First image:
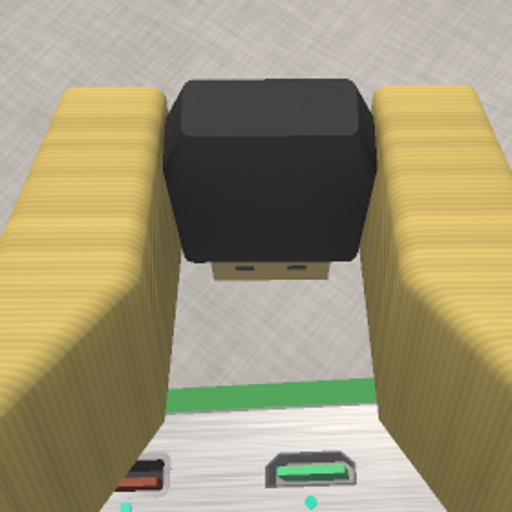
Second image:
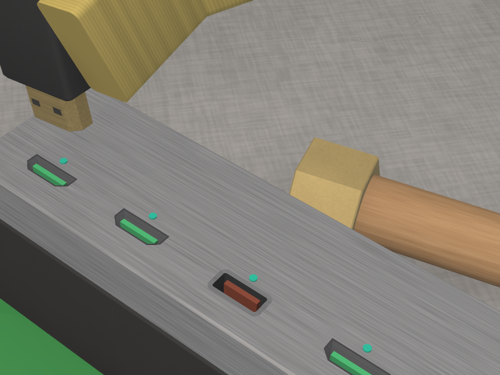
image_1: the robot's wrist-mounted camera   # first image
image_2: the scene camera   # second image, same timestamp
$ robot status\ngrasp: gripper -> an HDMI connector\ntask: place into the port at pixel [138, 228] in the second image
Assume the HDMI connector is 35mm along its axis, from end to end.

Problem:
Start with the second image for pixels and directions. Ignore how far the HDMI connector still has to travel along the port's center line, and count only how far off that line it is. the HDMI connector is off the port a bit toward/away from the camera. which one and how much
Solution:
toward, 10.7 mm

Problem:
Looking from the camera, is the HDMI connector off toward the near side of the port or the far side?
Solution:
Near side

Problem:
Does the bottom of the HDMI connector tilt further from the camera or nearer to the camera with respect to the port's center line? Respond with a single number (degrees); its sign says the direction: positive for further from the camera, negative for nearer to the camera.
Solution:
-7

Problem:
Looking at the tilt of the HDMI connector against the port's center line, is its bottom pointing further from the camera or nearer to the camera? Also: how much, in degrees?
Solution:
Nearer, 7°

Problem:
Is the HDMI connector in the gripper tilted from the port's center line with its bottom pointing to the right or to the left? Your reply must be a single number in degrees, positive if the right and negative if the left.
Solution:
+6

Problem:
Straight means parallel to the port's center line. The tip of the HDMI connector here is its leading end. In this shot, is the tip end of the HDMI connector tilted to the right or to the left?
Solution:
It's tilted to the right.
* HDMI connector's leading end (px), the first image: [270, 264]
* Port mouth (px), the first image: [310, 469]
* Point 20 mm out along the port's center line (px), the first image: [292, 447]
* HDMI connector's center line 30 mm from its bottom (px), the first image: [269, 137]
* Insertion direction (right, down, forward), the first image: [0.17, 0.45, 0.88]
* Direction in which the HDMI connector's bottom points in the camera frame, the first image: [0.00, 0.45, 0.89]
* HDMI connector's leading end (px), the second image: [60, 119]
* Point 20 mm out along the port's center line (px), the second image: [134, 168]
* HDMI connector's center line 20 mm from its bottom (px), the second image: [35, 28]
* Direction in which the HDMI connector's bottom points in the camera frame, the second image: [0.09, 0.78, 0.62]
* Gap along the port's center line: 45.4 mm
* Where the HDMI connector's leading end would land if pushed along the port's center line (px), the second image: [82, 269]
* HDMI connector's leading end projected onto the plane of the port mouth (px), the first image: [315, 362]

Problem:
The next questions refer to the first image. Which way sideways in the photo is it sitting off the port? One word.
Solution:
right

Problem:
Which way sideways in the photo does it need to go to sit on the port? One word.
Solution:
left

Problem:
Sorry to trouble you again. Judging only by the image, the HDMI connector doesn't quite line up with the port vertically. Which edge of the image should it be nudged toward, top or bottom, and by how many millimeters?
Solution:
Bottom, 17.7 mm

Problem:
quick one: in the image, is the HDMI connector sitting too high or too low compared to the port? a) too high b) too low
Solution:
a

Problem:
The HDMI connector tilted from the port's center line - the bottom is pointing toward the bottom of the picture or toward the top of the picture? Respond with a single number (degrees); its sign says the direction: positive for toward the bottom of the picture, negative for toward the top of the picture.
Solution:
0

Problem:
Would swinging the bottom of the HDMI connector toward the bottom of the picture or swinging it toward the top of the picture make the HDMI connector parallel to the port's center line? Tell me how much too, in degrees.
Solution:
0°
